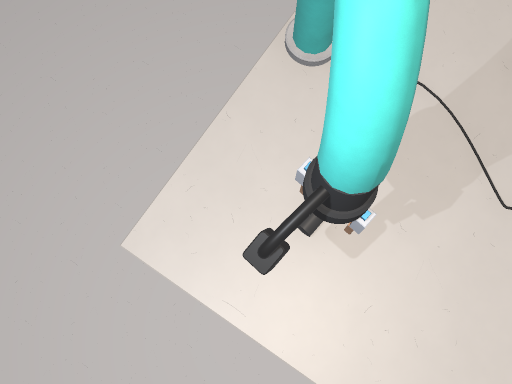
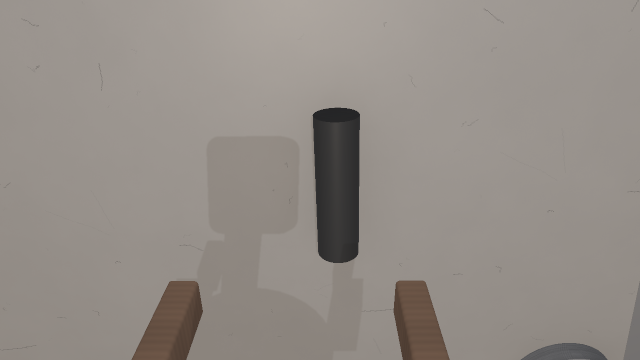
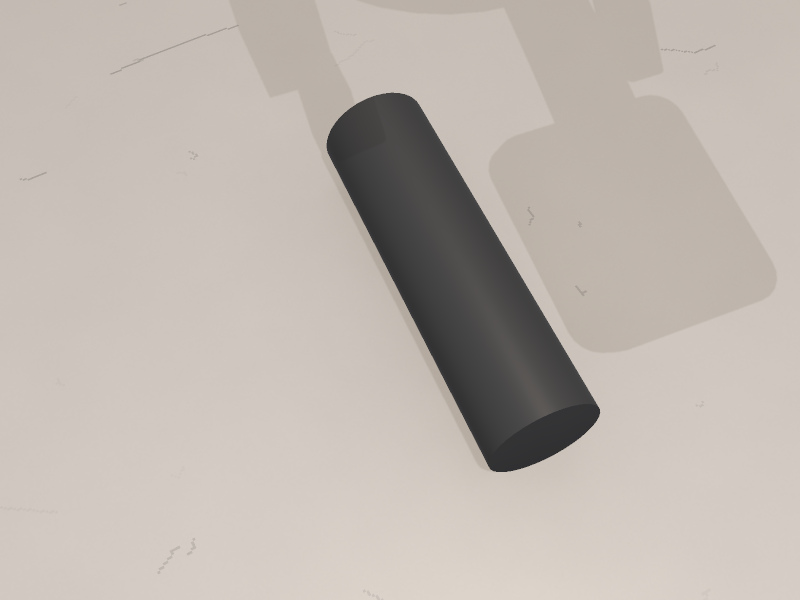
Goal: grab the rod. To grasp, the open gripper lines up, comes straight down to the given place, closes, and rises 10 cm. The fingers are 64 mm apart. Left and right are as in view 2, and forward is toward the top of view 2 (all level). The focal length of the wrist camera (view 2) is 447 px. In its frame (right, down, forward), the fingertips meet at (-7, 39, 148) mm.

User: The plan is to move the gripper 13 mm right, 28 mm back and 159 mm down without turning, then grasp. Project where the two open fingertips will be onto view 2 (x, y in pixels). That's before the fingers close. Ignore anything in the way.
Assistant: (283, 171) and (378, 170)

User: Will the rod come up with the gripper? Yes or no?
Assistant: Yes
